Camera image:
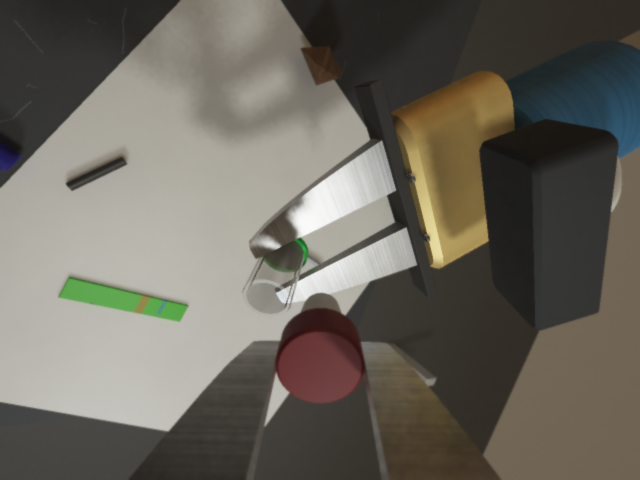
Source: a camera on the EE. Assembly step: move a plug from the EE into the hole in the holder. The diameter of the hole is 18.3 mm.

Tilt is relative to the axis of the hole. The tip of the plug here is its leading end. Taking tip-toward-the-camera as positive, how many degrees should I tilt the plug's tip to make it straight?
18 degrees
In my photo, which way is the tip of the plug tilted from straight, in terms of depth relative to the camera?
Away from the camera
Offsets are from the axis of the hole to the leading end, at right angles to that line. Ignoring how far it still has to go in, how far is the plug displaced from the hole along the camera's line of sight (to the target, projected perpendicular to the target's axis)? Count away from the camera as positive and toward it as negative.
-13.9 mm
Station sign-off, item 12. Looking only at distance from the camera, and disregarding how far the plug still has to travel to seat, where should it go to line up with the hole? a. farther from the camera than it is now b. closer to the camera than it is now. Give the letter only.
a
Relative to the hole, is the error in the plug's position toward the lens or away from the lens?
Toward the lens
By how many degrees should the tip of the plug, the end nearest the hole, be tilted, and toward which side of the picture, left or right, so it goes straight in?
2° to the right
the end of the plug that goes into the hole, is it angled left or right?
left
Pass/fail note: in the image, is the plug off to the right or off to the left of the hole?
Off to the right
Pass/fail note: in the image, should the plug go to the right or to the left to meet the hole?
To the left
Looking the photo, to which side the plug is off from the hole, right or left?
Right
